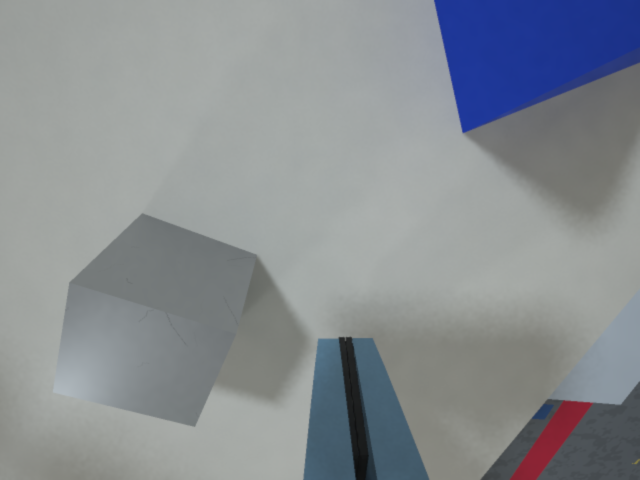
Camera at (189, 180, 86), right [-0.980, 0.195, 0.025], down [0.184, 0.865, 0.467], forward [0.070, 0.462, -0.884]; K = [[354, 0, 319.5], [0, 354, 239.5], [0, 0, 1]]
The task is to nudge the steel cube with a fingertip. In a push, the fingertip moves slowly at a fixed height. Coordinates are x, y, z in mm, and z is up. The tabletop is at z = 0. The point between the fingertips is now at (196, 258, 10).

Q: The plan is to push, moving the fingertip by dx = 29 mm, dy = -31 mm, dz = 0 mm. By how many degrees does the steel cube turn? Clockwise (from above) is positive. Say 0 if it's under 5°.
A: -23

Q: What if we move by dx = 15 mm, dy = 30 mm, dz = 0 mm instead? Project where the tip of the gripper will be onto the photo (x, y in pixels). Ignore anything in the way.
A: (314, 425)
